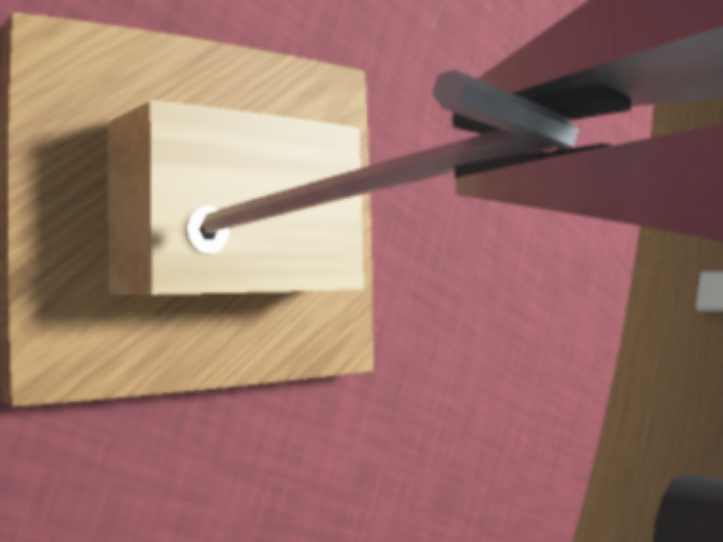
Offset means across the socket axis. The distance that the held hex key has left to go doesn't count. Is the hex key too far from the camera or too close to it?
Too close to the camera, by 5 mm.
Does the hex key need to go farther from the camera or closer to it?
Farther from the camera, by 5 mm.
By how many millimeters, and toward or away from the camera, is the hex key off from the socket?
5 mm toward the camera.
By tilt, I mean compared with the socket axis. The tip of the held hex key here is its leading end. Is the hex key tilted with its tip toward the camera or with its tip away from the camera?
It's tilted 7.6° with its tip toward the camera.
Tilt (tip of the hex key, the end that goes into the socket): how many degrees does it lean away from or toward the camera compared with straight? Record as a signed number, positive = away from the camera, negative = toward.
-7.6°
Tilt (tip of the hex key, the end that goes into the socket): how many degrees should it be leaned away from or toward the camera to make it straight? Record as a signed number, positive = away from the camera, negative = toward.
7.6°
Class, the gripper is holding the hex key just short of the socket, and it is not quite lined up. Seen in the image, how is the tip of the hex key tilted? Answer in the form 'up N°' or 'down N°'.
down 4.5°
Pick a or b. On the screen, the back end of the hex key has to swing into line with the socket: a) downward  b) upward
a
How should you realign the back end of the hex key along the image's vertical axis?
Tilt it down
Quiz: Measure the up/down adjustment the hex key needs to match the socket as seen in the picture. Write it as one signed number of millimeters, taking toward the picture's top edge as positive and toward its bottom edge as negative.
-1 mm
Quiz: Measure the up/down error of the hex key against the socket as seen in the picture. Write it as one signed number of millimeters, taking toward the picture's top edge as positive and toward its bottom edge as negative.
+1 mm
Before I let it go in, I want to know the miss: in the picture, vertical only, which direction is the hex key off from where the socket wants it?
Up
